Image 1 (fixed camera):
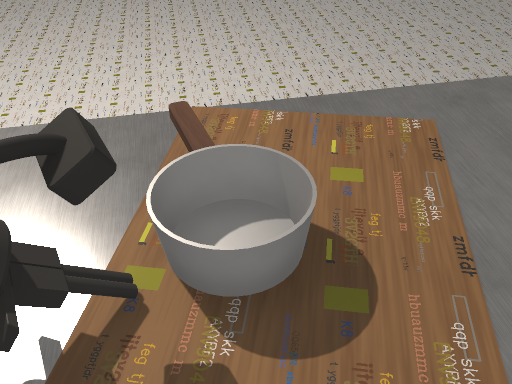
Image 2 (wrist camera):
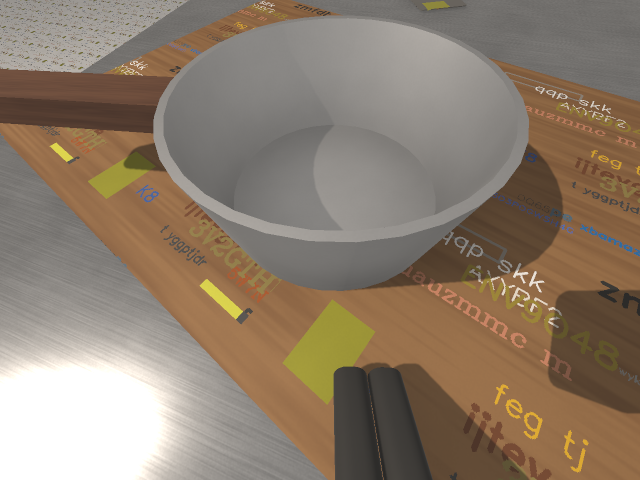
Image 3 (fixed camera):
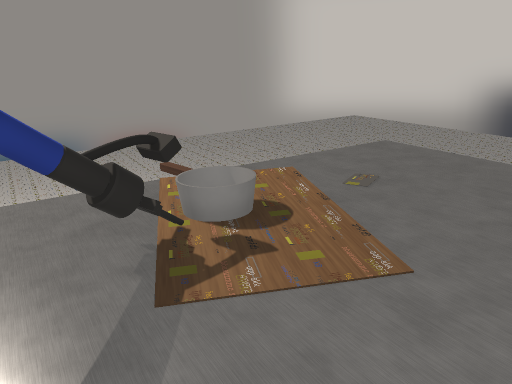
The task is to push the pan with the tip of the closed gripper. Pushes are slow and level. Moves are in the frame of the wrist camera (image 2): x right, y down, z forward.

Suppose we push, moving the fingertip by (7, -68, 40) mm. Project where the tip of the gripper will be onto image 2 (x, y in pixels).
(367, 208)

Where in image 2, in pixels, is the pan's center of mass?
(321, 162)

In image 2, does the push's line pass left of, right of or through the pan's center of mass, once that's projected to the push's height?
Right of it

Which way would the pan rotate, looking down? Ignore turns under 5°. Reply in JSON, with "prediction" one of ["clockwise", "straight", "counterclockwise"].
{"prediction": "counterclockwise"}

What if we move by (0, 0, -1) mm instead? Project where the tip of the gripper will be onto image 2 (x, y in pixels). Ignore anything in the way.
(367, 377)

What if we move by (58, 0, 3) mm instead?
(514, 371)

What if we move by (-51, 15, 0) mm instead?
(231, 415)

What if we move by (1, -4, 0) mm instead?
(369, 364)

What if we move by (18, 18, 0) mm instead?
(415, 424)
